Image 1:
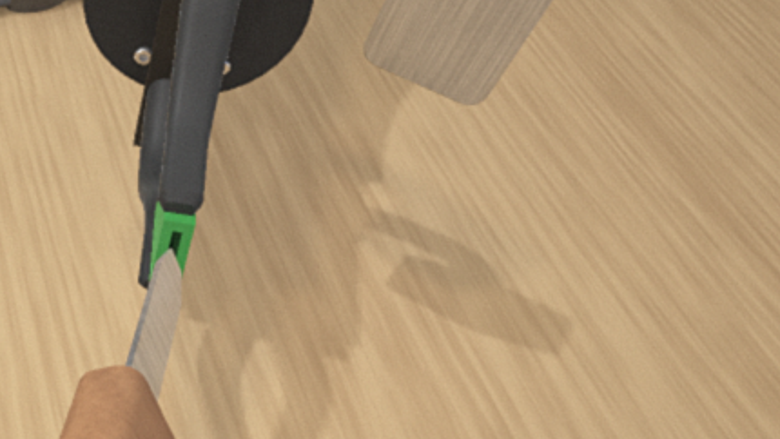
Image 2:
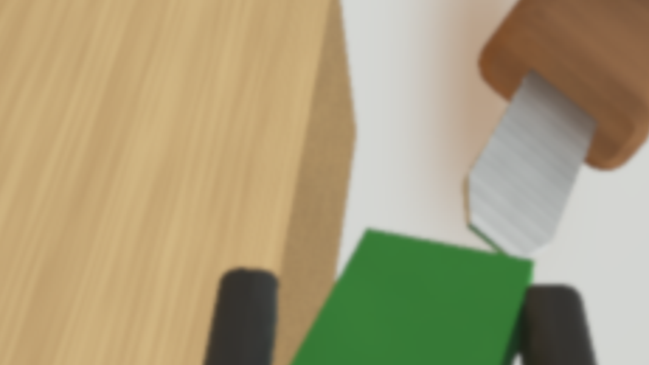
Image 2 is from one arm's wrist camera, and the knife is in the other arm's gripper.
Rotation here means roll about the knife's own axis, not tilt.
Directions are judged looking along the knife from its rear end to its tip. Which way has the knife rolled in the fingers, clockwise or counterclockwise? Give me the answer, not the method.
Counterclockwise

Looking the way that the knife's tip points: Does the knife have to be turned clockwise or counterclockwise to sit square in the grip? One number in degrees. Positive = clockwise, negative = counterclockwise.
27.7

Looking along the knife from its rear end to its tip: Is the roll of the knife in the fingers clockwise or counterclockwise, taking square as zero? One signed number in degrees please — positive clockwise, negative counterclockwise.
-27.7

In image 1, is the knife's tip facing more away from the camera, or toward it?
Away

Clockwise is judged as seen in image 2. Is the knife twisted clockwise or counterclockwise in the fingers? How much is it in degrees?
Clockwise, 27.7°
